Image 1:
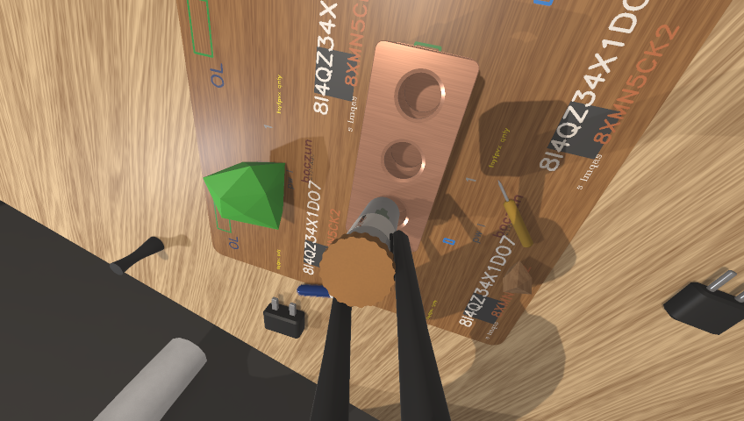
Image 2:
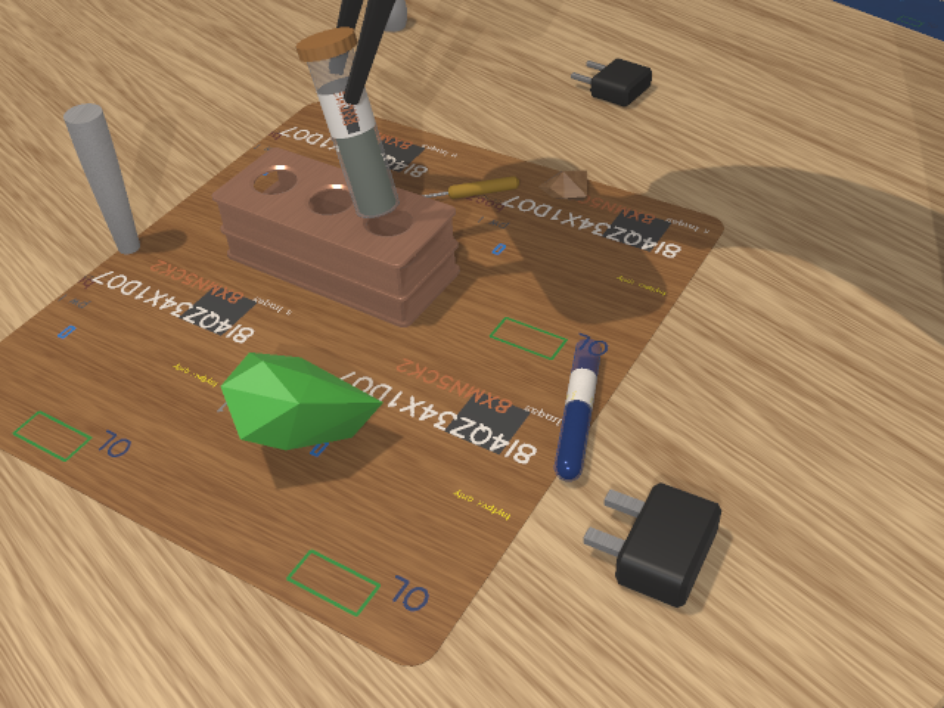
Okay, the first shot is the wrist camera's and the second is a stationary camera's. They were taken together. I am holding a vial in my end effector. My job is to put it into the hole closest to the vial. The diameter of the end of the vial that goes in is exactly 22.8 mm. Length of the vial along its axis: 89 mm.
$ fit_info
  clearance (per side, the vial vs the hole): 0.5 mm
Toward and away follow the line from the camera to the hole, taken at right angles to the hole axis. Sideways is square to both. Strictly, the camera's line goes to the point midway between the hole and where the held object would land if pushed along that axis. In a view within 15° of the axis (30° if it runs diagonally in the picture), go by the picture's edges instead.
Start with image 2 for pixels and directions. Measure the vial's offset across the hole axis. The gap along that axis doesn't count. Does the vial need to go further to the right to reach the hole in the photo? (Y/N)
Y
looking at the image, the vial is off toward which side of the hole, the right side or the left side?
the left side
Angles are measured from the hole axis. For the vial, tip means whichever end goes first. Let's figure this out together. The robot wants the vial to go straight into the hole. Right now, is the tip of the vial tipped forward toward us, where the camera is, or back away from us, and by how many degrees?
Forward toward us, 12.7 degrees.
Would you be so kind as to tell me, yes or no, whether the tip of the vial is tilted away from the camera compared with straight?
No
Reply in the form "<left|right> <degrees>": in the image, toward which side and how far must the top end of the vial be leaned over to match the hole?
right 9.4
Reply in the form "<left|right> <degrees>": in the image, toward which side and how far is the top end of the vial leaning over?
left 9.4
